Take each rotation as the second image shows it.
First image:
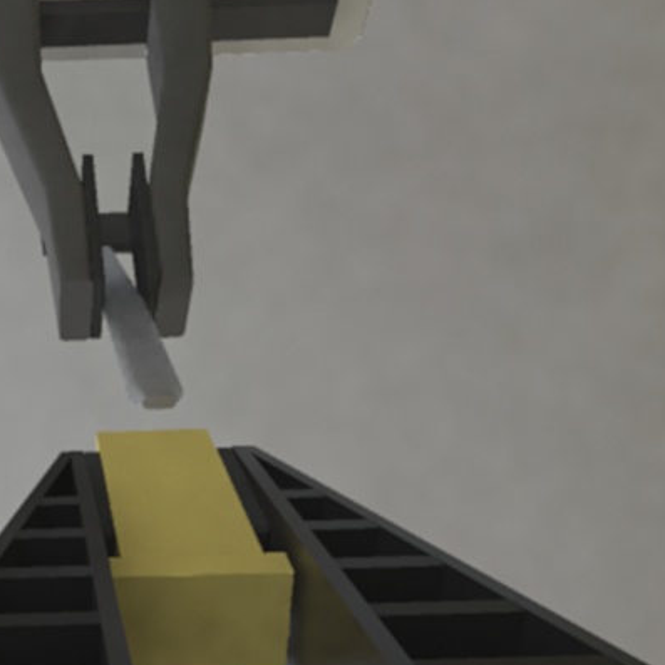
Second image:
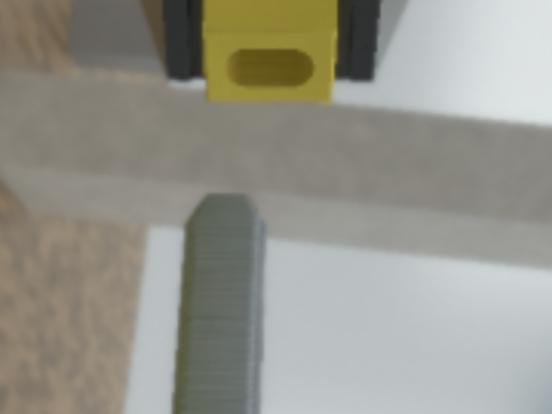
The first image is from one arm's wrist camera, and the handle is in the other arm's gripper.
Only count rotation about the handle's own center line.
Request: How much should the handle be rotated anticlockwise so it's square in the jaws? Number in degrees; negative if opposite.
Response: 0
